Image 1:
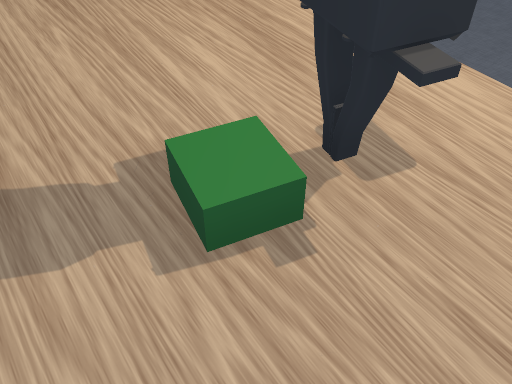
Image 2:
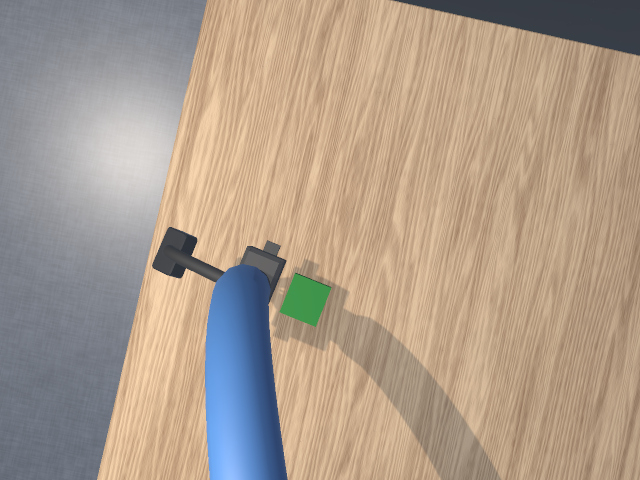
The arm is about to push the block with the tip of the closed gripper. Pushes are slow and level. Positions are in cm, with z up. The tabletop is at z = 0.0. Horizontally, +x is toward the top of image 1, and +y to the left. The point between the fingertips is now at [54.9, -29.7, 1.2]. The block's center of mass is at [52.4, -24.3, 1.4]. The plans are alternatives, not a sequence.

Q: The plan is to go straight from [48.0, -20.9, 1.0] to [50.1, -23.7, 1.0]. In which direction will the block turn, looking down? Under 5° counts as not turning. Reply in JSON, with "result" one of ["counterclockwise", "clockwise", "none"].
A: {"result": "counterclockwise"}

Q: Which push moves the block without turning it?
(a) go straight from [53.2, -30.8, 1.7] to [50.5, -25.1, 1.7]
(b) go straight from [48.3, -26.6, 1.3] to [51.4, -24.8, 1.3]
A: (b)

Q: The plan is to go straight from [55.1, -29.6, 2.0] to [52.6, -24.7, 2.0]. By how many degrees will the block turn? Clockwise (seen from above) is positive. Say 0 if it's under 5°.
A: 0

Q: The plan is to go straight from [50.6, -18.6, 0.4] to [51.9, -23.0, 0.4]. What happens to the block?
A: It slides along with almost no turn.

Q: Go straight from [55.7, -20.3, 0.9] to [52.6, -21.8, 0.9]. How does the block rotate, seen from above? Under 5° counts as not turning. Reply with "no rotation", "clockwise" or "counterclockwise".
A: counterclockwise

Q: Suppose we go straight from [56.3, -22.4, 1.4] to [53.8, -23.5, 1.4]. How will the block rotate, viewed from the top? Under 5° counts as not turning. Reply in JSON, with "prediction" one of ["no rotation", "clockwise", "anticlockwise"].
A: {"prediction": "no rotation"}
